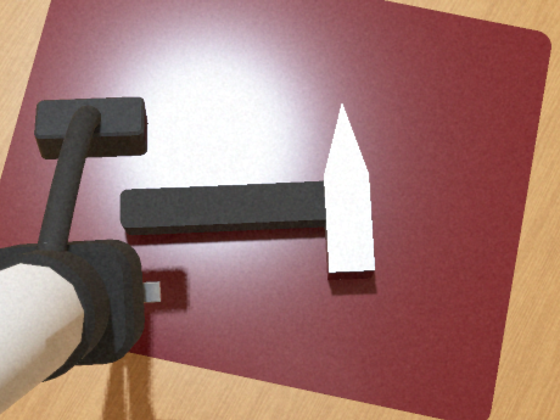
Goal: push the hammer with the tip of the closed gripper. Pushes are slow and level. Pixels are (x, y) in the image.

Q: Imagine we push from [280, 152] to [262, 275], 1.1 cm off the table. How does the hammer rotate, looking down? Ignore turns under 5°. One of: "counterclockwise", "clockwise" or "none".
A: counterclockwise
